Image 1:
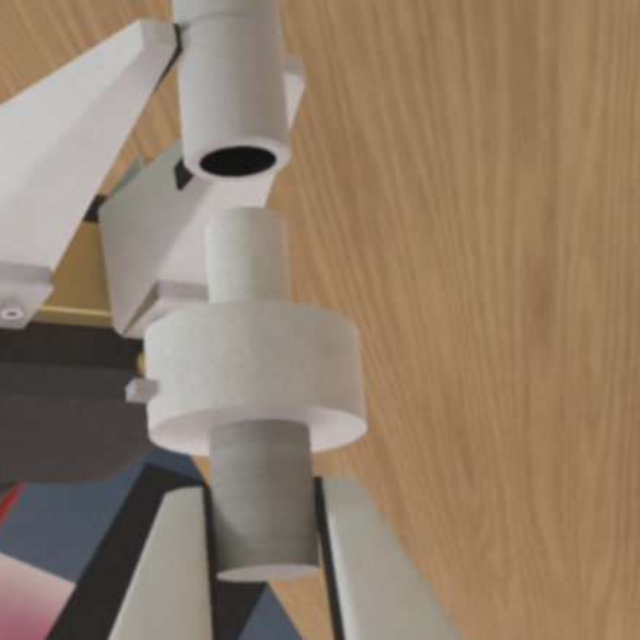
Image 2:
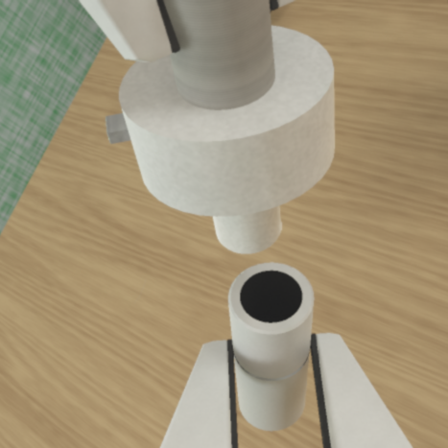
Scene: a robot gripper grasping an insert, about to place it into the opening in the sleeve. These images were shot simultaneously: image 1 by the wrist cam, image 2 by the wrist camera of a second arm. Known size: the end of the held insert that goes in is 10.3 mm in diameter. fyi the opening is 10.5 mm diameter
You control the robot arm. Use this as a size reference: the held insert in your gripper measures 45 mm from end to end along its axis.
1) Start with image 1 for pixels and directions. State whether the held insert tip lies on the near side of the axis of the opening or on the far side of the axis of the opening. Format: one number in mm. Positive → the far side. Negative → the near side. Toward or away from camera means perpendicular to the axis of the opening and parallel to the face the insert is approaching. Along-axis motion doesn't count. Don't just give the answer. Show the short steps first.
Image 1: leading end at (245, 224), opening at (238, 162)
Image 2: leading end at (249, 230), opening at (271, 296)
Let g be the gap along the axis, d the offset away from image 1's camera, and s the offset to the right in image 1
s ≈ 0.3 mm
In image 1 it looks 7.6 mm out along the axis: 0.92 g + 0.38 d = 7.6
In image 2 it looks 10.3 mm out along the axis: 0.55 g - 0.68 d + 0.48 s = 10.3
Solving: g = 10.8 mm, d = -6.2 mm
=> -6.2

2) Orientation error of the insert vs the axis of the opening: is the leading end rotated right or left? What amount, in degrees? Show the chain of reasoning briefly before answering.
Leading end at (245, 224)
30 mm back along its center line: (260, 451)
If it were straight, that would be at (264, 457)
The difference has a component of 3.0 px left
At about 8.07 px/mm, that's 3.0 / 8.07 = 0.4 mm
Its tail end leans asin(0.4 / 30) = 1° that way, so its leading end points right
=> 1° right

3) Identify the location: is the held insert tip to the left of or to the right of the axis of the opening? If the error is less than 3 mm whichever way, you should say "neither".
neither

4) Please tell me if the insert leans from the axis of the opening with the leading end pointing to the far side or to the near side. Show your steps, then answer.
Leading end at (245, 224)
30 mm back along its center line: (260, 451)
If it were straight, that would be at (264, 457)
The difference has a component of 3.9 px to the near side
At about 1.13 px/mm, that's 3.9 / 1.13 = 3.5 mm
Its tail end leans asin(3.5 / 30) = 7° that way, so its leading end points to the far side
=> far side

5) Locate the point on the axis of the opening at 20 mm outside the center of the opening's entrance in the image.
(249, 308)

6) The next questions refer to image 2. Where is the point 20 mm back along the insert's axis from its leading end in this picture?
(233, 127)

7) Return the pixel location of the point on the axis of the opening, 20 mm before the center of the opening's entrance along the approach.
(270, 218)

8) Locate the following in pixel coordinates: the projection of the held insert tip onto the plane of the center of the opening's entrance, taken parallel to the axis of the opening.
(251, 270)

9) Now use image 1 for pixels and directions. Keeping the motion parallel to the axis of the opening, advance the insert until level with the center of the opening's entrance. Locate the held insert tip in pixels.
(238, 142)
